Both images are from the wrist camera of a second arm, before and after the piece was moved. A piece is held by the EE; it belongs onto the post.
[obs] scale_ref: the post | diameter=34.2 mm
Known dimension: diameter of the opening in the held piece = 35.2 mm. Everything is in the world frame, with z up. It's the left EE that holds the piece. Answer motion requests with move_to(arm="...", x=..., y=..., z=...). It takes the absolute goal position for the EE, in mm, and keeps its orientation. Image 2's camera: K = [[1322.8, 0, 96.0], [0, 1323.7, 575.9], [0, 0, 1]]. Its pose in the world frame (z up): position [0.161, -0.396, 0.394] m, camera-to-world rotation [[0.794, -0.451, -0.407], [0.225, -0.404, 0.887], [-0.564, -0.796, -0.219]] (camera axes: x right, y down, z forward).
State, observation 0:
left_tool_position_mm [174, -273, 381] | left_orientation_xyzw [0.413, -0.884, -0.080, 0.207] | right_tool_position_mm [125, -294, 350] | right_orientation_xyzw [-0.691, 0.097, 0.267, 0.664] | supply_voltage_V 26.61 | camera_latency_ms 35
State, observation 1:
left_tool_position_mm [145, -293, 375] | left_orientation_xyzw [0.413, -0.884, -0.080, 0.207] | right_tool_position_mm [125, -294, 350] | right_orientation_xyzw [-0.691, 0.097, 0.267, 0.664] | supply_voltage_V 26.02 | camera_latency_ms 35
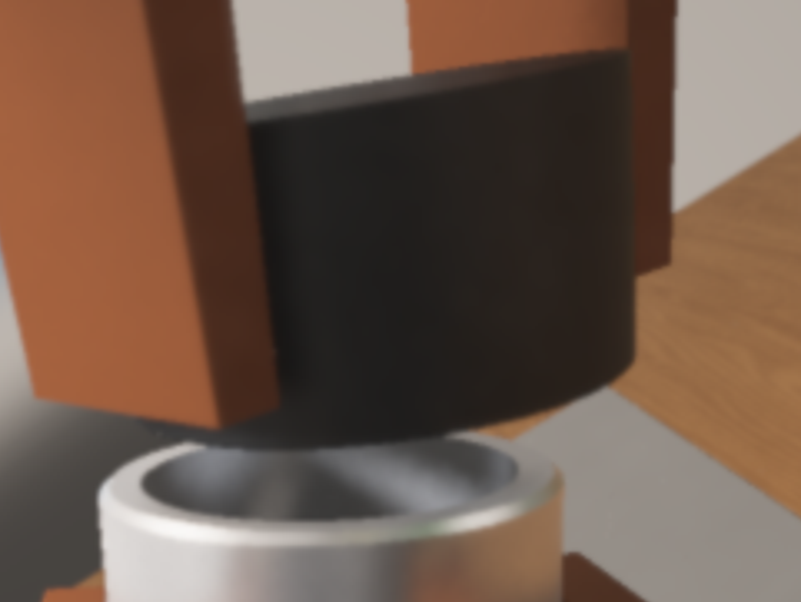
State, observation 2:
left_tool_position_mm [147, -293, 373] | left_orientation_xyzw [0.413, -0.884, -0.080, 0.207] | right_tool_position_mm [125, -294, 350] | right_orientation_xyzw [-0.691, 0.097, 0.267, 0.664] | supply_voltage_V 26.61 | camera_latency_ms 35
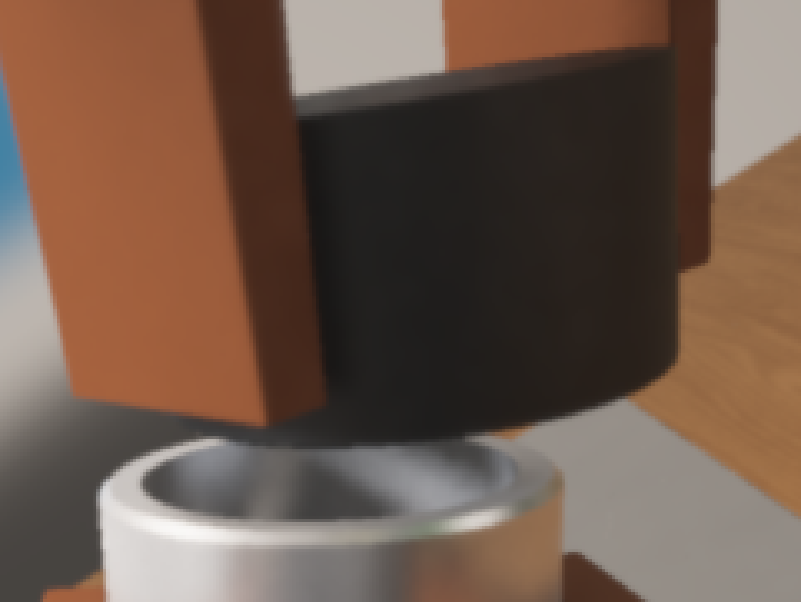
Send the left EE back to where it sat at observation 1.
move_to(arm="left", x=145, y=-293, z=375)

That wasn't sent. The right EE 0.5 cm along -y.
move_to(arm="right", x=125, y=-299, z=350)

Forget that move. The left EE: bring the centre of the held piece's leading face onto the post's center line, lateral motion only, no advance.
move_to(arm="left", x=142, y=-300, z=377)
